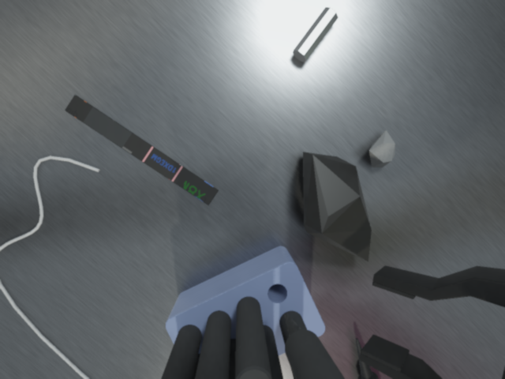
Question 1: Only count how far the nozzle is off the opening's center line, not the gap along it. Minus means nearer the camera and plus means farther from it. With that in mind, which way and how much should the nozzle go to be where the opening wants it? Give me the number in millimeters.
+3.5 mm
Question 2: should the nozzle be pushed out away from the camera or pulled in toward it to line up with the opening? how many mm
pushed out away from the camera, 3.5 mm
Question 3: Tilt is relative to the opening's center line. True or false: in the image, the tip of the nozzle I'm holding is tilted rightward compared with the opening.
False
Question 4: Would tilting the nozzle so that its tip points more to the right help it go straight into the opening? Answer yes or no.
yes
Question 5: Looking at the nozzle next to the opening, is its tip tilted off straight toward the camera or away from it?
Its tip is tilted off away from the camera.
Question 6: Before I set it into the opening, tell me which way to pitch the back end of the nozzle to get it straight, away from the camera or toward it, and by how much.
Away from the camera by 2°
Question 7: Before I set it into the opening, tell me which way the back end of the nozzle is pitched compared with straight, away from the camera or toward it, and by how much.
Toward the camera by 2°
